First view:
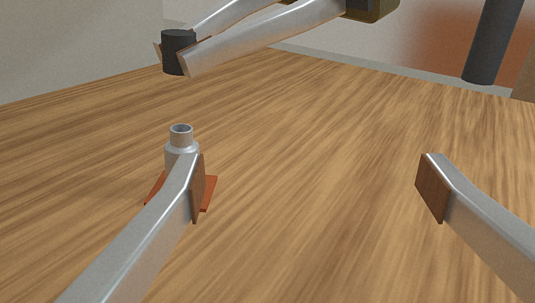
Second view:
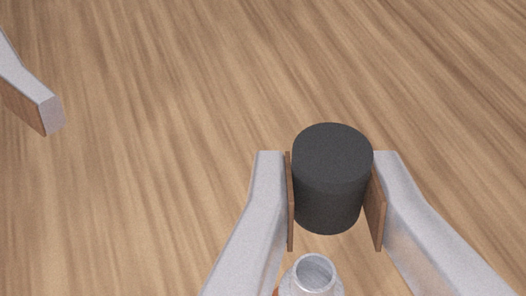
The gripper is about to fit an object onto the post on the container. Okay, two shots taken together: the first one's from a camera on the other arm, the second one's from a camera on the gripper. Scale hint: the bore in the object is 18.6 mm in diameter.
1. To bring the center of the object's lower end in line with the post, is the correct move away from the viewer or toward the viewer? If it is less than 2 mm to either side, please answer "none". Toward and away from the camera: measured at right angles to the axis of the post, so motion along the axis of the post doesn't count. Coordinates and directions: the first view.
none
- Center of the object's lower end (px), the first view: [179, 70]
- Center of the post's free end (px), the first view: [181, 127]
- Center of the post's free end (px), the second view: [314, 271]
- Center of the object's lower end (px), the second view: [324, 205]
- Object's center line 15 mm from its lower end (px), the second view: [329, 175]
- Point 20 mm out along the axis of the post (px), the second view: [318, 243]
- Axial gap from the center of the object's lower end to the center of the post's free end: 43.1 mm
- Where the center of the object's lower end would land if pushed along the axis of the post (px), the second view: [314, 272]
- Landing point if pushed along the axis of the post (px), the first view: [181, 127]
